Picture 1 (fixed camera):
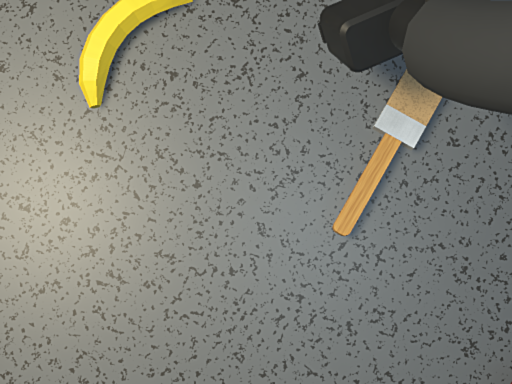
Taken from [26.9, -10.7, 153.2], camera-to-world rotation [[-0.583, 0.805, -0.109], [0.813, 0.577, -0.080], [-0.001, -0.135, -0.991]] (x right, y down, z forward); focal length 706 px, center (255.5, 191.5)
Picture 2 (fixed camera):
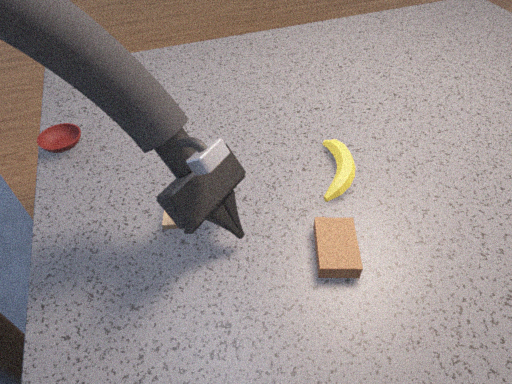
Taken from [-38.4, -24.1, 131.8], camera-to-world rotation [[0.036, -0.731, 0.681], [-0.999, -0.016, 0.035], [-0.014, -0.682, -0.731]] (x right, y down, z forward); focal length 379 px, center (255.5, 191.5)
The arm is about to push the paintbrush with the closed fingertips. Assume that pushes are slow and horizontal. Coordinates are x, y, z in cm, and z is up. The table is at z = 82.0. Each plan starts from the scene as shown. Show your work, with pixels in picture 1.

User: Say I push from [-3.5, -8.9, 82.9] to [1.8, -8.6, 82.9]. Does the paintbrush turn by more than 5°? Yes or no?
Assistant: Center of mass: [391, 140]
Path: [442, 57] to [416, 99]
The line of the push goes through the center of mass.
That leaves almost no lever to turn it.
Answer: No

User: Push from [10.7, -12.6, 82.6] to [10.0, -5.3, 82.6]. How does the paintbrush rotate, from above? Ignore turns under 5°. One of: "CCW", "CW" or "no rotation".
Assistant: Center of mass: [391, 140]
Path: [334, 146] to [397, 182]
Looking along the push, its line passes 3.6 cm right of the center of mass.
Pushing on the right turns it counterclockwise.
Answer: CCW
